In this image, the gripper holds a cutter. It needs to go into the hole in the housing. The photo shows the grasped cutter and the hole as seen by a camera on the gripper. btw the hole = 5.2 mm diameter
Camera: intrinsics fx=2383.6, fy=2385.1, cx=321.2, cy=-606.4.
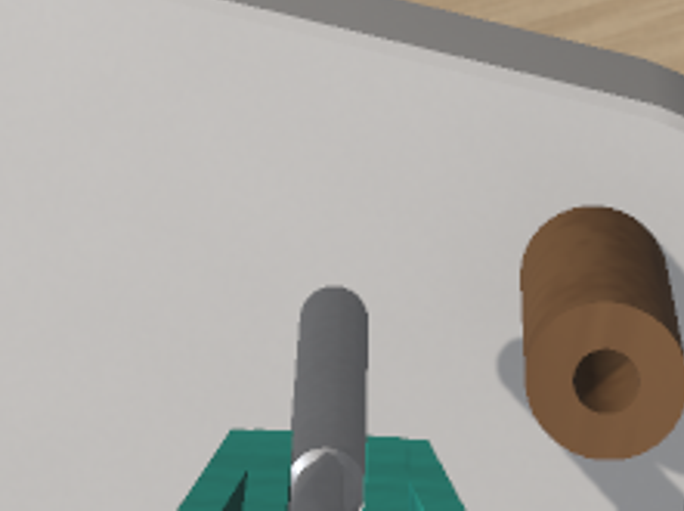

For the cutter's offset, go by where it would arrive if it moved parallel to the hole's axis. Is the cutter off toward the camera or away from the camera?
toward the camera
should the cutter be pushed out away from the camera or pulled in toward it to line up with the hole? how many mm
pushed out away from the camera, 10.0 mm
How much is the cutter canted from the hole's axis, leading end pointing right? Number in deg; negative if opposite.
-2.2
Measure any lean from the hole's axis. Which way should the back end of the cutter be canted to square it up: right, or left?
It should be canted left.
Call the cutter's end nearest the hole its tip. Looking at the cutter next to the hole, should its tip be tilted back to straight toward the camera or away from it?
Its tip should be tilted back toward the camera.
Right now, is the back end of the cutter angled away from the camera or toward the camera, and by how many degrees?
Toward the camera, 1.5 degrees
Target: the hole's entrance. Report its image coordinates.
(606, 381)
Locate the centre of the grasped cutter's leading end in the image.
(334, 316)
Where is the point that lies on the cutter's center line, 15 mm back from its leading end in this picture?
(329, 412)
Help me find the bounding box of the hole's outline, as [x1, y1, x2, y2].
[573, 349, 640, 413]
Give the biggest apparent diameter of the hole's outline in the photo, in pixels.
67 px
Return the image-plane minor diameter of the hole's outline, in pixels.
64 px
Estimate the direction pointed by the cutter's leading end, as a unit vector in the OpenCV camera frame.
[0.03, -0.03, 1.00]
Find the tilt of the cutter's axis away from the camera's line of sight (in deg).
23.0°
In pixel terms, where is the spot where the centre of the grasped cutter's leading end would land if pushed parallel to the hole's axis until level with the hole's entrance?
(342, 248)
